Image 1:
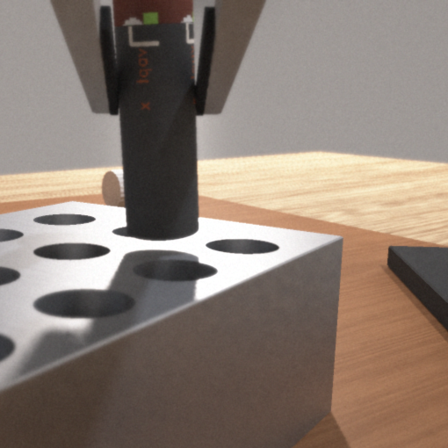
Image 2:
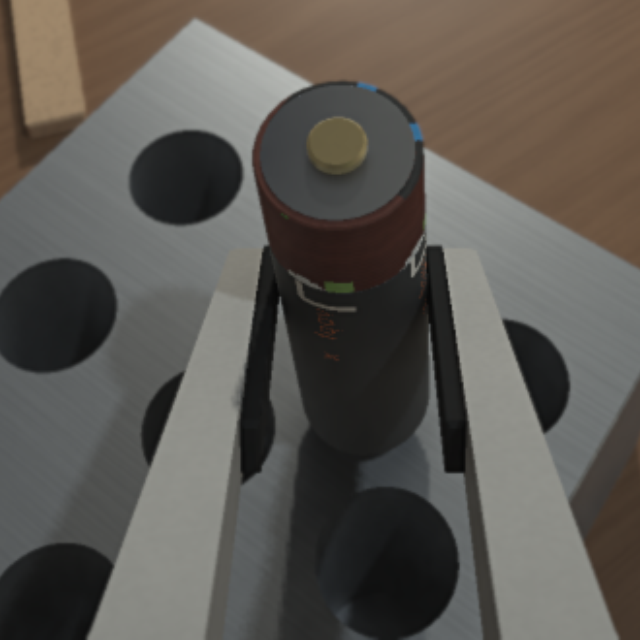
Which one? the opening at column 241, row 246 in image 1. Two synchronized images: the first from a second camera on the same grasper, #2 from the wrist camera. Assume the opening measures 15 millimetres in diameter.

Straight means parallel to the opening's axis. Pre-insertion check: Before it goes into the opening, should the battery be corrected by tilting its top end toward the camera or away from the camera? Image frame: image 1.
Its top end should be tilted 5° away from the camera.

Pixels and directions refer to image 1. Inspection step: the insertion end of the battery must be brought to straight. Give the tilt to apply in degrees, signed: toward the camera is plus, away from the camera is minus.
5°

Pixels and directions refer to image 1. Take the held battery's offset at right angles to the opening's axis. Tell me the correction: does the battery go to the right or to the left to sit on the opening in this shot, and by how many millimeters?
To the right, 15.7 millimeters

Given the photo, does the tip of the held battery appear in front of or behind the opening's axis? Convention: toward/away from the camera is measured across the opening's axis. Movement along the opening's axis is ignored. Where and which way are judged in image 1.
in front

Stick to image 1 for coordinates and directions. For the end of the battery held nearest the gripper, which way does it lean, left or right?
left

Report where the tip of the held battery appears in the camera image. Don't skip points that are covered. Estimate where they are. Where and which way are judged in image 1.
(162, 232)

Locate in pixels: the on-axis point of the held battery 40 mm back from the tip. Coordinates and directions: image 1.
(153, 17)

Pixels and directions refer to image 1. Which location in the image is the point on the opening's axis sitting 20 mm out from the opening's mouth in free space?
(245, 145)

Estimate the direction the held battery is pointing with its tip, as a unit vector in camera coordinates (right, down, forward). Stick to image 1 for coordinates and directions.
[0.05, 0.95, 0.30]

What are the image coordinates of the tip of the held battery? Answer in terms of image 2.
(365, 390)

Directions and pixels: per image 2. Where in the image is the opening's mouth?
(504, 378)

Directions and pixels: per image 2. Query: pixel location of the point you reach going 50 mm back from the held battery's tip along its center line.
(337, 149)

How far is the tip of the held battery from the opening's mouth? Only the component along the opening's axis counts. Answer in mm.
3.3 mm

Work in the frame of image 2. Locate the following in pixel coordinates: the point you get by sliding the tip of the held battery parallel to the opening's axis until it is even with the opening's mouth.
(365, 404)

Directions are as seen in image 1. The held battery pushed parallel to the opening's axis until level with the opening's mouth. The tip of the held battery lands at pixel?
(162, 248)

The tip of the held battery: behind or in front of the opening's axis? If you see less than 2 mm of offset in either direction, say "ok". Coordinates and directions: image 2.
in front

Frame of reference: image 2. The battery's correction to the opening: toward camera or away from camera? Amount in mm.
Away from camera, 5.2 mm.
